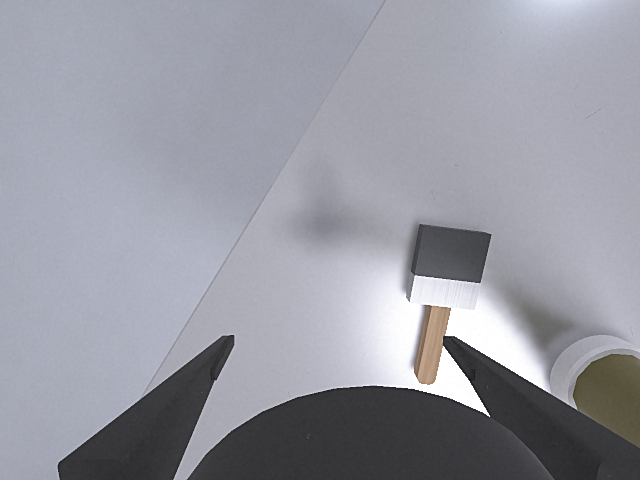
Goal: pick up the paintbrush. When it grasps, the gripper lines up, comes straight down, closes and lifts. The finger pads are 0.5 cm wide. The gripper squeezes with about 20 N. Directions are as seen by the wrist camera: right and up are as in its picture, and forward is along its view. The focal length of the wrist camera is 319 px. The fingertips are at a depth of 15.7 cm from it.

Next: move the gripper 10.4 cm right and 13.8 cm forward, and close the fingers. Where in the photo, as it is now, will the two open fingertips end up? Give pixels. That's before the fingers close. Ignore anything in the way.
[387, 293] and [497, 293]

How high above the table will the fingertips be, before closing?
0.7 cm

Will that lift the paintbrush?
Yes
